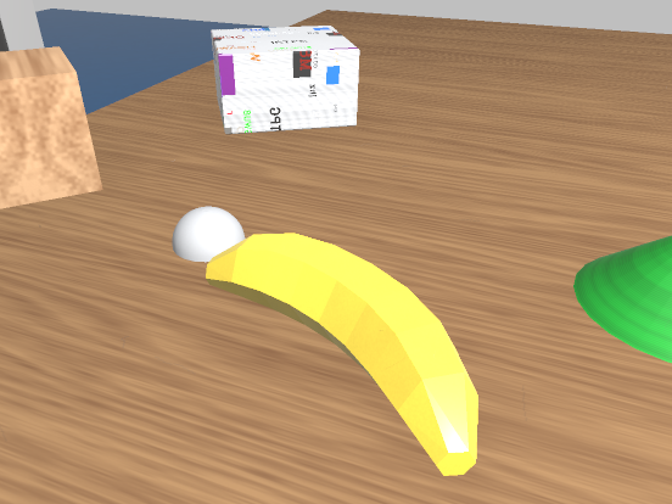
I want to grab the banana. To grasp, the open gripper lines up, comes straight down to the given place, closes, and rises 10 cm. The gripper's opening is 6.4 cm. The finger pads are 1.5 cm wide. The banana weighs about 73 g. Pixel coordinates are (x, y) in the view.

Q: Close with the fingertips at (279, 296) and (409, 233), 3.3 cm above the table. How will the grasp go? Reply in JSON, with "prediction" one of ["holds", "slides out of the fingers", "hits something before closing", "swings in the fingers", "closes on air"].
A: {"prediction": "closes on air"}
